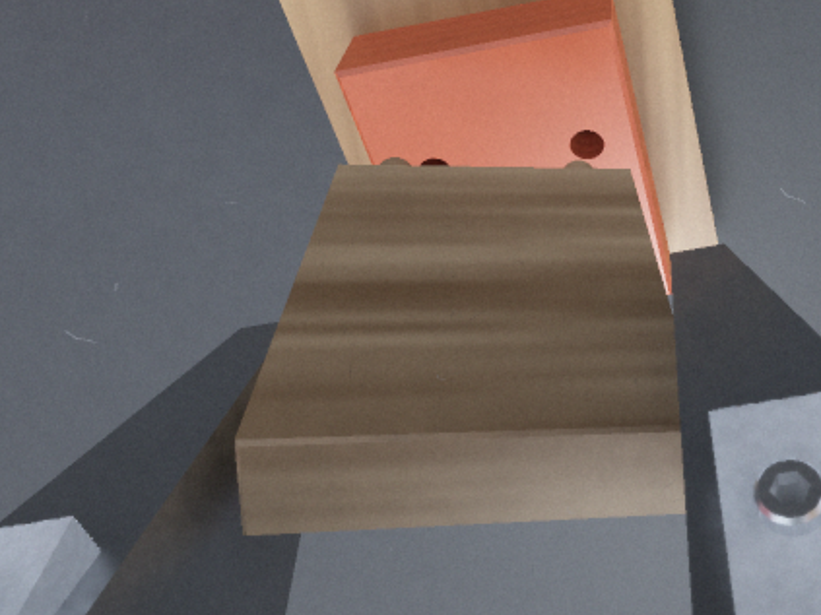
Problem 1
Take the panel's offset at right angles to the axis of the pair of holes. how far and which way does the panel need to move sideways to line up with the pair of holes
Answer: 3 mm right
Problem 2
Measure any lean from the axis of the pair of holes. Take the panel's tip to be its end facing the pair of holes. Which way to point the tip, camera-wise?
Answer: Toward the camera.
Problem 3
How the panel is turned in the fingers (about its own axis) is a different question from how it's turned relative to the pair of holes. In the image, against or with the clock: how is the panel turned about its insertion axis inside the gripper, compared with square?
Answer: with the clock
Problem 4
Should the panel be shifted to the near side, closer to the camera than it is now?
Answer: No
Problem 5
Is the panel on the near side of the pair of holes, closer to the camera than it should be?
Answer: Yes
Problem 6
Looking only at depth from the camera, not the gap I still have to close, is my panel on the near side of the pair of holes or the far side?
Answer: It's on the near side.
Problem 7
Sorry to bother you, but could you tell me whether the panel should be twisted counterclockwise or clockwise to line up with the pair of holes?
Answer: Counterclockwise
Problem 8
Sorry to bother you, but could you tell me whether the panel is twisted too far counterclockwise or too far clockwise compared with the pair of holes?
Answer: Clockwise
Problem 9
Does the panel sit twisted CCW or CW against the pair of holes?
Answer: It sits twisted 17° CW.
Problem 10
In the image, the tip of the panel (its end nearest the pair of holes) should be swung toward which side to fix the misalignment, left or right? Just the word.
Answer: right
